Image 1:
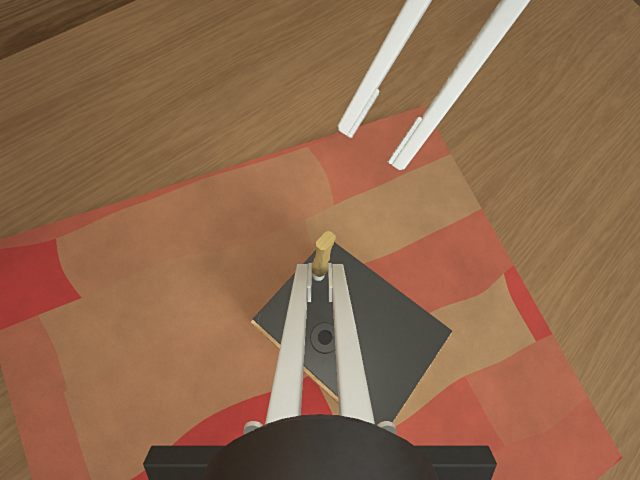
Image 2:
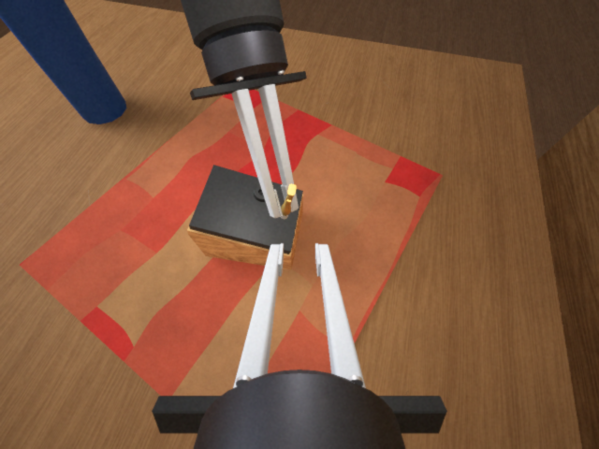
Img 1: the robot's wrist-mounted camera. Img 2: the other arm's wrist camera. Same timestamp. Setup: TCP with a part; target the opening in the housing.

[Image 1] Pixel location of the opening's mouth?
(325, 337)

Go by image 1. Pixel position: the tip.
(318, 275)

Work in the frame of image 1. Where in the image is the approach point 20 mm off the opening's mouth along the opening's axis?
(325, 331)

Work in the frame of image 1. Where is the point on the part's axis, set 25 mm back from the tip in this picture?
(321, 260)

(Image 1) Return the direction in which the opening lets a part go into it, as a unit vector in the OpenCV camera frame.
[0.00, 0.42, 0.91]

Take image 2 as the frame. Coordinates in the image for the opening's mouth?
(262, 192)

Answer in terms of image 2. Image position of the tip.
(283, 216)

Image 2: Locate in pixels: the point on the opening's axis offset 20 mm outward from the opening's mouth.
(265, 181)

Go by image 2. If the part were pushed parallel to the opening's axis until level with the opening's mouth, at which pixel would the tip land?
(282, 219)

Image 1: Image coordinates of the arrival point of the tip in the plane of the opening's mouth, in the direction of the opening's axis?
(318, 279)

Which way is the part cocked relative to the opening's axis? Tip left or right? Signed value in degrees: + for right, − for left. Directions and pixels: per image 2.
3

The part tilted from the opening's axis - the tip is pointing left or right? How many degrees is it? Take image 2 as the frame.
3° right

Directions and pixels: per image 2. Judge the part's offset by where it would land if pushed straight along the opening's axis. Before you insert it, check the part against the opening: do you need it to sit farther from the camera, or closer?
Farther

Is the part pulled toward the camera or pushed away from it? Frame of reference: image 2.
pulled

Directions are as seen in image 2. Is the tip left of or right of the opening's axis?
Right

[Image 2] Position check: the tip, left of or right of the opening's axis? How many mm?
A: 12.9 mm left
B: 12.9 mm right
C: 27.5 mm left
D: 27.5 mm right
D

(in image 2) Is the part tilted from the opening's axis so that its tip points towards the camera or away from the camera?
Away

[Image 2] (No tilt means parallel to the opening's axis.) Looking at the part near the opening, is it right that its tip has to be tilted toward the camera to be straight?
Yes

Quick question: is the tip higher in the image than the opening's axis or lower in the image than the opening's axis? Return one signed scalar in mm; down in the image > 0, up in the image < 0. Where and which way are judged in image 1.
-35.8
